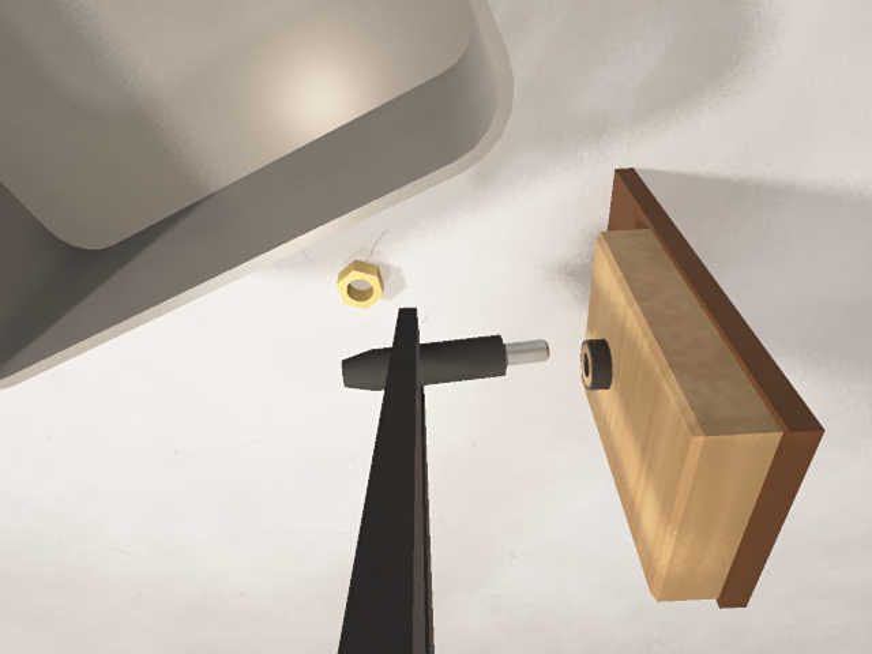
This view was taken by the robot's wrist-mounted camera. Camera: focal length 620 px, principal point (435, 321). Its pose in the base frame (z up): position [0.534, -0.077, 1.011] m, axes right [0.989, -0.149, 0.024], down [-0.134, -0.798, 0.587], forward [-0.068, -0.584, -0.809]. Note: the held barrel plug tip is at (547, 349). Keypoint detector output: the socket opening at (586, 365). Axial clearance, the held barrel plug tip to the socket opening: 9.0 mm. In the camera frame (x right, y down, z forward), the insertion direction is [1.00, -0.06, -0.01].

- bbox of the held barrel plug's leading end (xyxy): [545, 341, 549, 357]
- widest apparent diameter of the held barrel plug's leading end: 16 px
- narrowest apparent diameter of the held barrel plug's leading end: 4 px
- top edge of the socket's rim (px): (585, 352)
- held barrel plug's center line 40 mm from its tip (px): (380, 369)
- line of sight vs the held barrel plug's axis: 76 deg
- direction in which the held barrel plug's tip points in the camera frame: [0.99, -0.11, 0.06]
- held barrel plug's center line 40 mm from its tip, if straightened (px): (380, 359)
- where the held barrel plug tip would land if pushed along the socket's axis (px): (585, 347)
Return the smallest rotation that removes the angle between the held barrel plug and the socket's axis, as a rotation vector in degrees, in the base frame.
[-1, -5, 0]
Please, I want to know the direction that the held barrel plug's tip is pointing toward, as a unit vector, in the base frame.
[0.99, -0.10, -0.09]
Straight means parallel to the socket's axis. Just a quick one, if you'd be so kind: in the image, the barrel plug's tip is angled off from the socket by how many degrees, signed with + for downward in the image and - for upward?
-3°
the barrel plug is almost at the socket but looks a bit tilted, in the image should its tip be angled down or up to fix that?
its tip should be angled down.
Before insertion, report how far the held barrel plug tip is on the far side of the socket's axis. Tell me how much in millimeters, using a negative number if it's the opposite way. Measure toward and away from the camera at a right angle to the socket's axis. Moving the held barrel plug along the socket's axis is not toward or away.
-0.4
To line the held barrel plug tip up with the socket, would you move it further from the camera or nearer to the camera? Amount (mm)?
further, 0.4 mm
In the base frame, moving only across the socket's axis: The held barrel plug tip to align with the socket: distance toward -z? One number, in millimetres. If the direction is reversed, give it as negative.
-2.4
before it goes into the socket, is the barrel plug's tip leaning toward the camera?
no
